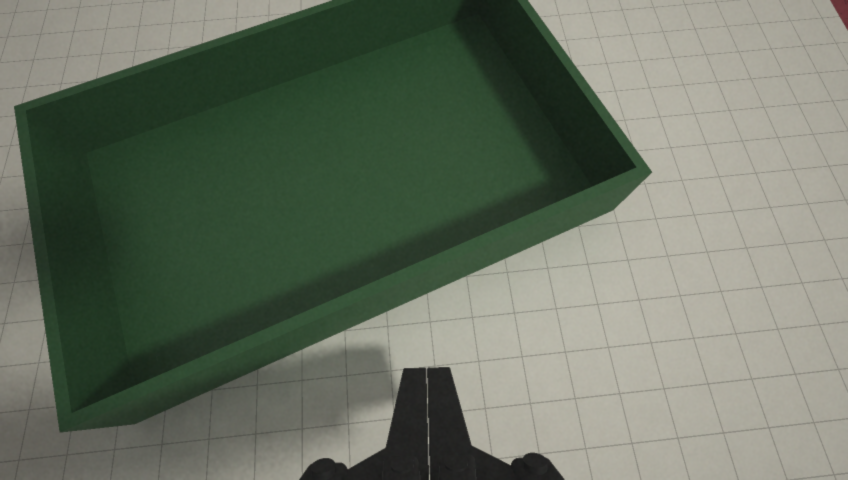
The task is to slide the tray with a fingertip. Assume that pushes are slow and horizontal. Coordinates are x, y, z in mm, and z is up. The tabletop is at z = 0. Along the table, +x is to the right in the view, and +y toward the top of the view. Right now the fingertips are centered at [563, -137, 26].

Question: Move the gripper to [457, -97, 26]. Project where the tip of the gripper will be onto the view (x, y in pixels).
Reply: [125, 274]

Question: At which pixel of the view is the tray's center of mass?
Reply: [334, 169]

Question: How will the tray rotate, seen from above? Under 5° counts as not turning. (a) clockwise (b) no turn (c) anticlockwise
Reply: a
